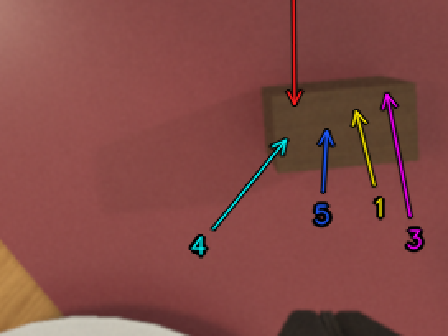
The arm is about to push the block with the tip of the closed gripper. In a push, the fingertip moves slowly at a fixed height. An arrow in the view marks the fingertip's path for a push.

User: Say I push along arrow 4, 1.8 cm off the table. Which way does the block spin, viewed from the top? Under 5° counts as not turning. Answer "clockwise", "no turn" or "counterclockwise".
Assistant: clockwise

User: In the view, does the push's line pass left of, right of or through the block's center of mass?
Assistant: Left of it

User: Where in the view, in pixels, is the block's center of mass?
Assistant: [333, 120]

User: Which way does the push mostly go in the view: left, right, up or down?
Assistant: up

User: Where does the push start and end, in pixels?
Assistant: From [213, 228] to [285, 140]
